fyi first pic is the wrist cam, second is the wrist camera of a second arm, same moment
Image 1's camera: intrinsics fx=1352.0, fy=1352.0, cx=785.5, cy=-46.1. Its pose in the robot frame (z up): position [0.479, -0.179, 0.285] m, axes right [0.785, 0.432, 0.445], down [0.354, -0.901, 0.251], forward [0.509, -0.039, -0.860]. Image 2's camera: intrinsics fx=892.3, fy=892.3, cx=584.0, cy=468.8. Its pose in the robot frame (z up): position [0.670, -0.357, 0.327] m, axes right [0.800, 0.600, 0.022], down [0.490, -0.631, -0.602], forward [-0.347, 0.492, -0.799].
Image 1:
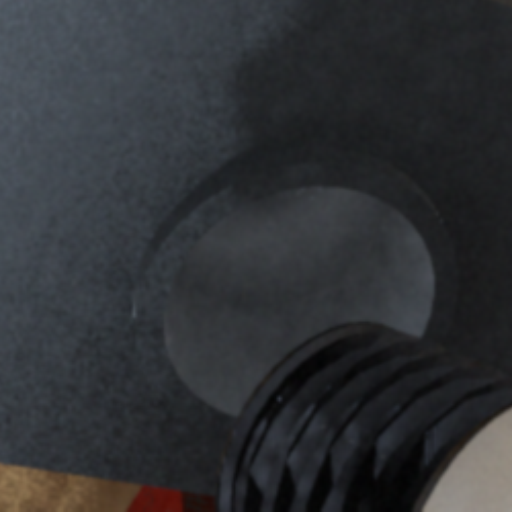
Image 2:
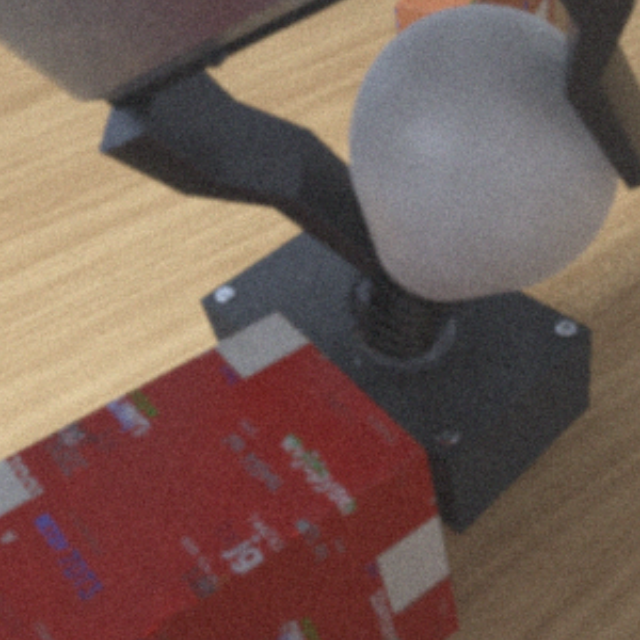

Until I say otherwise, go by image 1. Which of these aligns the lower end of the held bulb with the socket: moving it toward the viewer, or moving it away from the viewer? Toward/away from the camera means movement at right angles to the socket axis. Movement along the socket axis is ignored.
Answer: toward
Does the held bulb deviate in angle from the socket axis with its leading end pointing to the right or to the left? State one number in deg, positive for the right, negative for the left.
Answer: -29
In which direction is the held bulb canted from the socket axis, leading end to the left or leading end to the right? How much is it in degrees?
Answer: left, 29°
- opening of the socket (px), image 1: (304, 306)
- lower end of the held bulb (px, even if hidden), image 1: (325, 445)
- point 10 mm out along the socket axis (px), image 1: (318, 354)
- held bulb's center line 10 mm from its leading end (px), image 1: (392, 480)
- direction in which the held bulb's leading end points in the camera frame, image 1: [-0.82, -0.13, 0.55]
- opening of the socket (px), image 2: (407, 331)
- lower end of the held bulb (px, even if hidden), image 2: (390, 322)
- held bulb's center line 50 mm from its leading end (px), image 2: (468, 187)
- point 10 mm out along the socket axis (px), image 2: (402, 305)
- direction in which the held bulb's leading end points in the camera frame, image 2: [-0.50, 0.49, 0.72]
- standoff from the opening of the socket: 11.9 mm
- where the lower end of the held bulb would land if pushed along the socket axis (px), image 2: (397, 354)
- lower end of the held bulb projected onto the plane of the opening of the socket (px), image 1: (308, 382)
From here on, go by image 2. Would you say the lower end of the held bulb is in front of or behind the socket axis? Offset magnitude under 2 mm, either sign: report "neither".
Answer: in front
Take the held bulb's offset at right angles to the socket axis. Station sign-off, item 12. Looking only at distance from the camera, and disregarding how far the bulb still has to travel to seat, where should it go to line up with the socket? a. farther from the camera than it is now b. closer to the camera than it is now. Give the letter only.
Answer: a
